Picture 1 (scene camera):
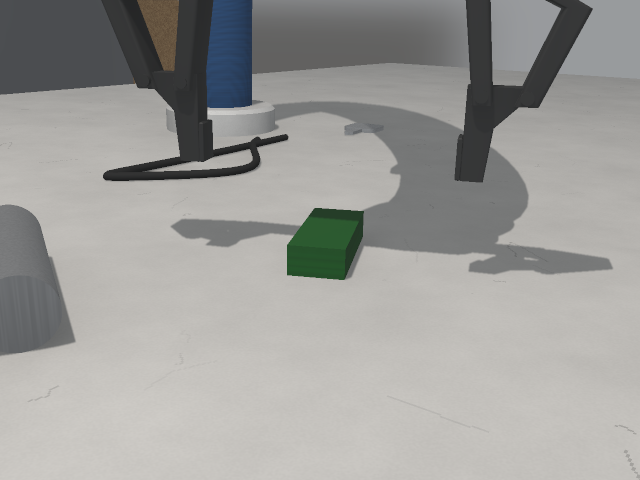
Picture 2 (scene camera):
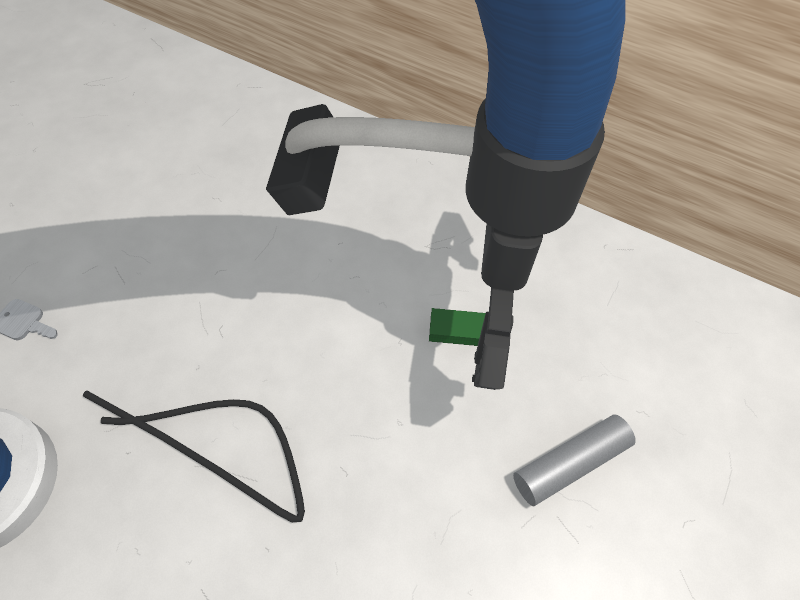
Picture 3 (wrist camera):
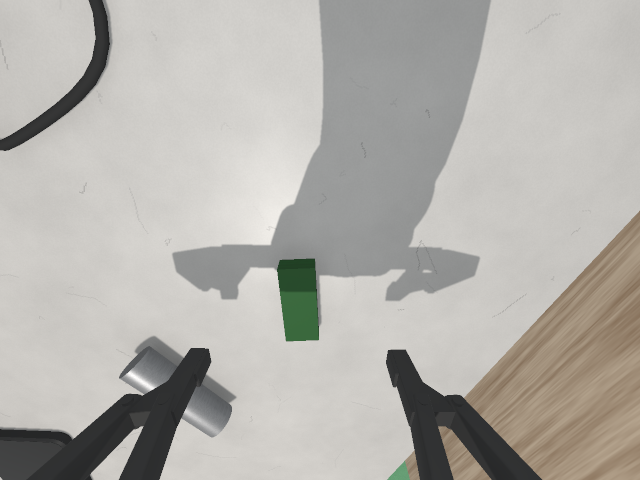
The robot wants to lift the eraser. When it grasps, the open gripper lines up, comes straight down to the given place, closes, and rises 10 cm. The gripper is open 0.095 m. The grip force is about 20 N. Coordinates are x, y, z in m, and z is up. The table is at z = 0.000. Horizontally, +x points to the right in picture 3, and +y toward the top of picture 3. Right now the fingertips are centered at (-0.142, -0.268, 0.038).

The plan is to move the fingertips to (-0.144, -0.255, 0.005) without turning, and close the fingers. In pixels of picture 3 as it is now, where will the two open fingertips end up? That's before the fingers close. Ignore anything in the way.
(223, 298) and (372, 299)

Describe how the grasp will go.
It's held firmly, and lifts cleanly.

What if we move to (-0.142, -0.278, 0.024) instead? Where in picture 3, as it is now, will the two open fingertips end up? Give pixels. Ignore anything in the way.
(222, 347) and (379, 348)

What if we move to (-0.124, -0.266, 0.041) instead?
(241, 356) and (421, 357)

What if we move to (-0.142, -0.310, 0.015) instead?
(233, 372) and (371, 373)

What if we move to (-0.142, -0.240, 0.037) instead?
(201, 312) and (391, 314)

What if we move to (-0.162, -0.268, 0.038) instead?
(172, 355) and (349, 356)

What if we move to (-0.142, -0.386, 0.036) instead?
(239, 471) and (369, 471)
